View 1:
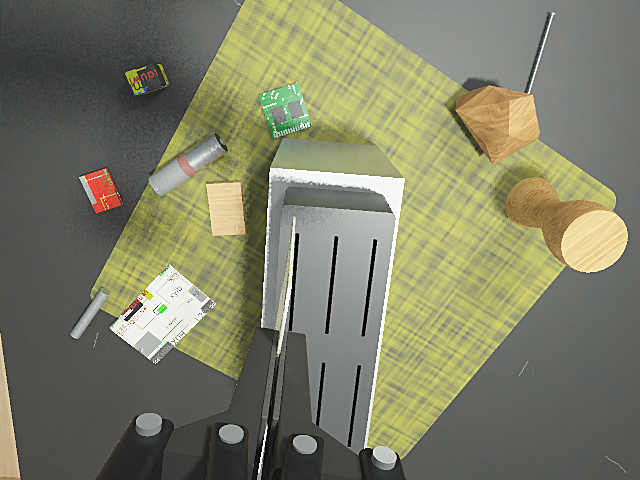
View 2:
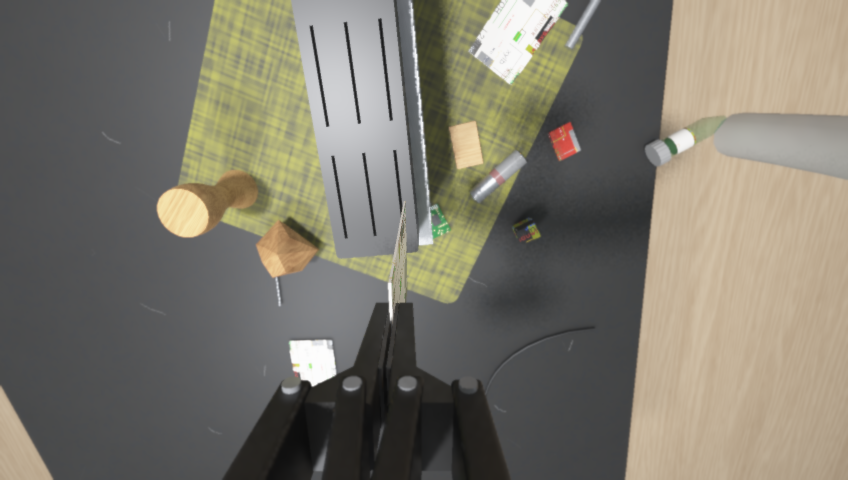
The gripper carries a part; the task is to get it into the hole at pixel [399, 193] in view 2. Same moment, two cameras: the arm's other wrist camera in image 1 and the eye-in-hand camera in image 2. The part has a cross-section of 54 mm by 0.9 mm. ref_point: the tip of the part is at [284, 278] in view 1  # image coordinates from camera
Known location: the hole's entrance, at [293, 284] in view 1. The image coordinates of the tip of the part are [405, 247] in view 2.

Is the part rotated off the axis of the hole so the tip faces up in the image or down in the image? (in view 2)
Up
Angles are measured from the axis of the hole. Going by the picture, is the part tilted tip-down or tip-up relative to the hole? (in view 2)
tip-up
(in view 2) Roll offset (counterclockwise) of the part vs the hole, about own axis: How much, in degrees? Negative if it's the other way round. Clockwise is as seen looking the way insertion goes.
-5
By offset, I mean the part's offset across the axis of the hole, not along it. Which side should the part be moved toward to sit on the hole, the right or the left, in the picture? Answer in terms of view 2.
left
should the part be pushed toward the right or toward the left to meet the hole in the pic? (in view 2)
toward the left
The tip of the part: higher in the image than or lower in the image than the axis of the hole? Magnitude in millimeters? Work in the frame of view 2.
Lower, 20.9 mm
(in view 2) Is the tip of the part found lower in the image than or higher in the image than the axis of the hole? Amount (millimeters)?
Lower, 20.9 mm
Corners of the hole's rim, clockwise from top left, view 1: [295, 234], [299, 234], [291, 330], [288, 330]
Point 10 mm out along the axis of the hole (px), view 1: [292, 292]
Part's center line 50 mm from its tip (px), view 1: [279, 327]
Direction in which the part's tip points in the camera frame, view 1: [-0.02, -0.25, 0.97]
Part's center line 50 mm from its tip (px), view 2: [399, 295]
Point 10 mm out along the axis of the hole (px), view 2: [398, 196]
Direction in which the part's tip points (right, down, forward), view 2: [0.01, -0.40, 0.92]
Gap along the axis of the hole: 44.6 mm
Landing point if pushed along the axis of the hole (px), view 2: [408, 224]
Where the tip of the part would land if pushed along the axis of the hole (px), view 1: [289, 244]
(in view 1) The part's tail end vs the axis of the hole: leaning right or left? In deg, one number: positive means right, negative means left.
1
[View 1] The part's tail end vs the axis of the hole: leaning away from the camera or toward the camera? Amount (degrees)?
Toward, 5°
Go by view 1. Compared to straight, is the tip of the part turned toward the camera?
No
